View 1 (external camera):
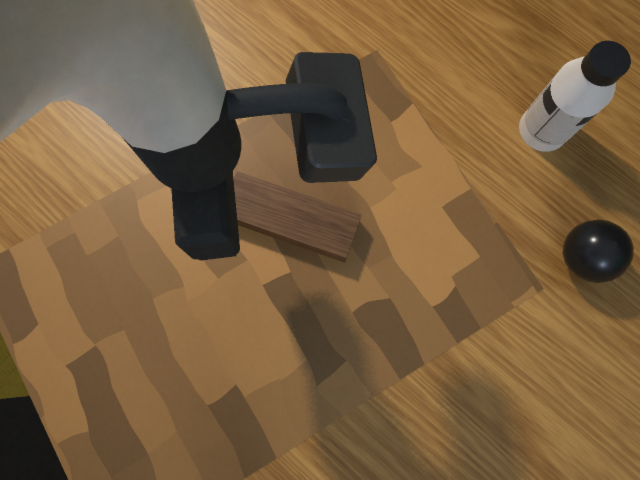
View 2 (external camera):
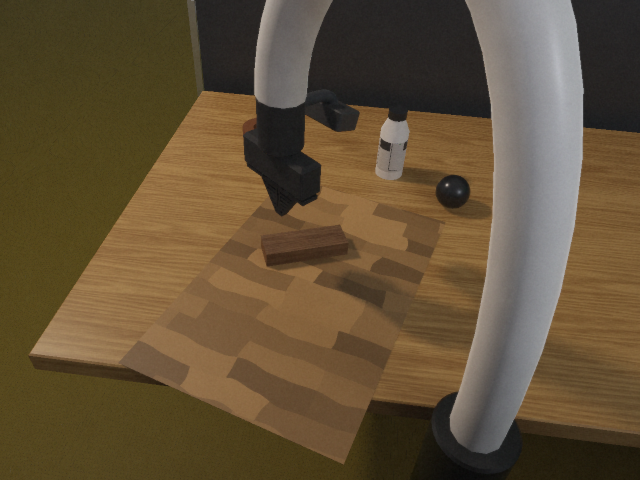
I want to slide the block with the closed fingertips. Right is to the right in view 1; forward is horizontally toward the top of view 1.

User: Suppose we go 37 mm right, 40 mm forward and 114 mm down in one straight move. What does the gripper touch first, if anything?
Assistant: The block
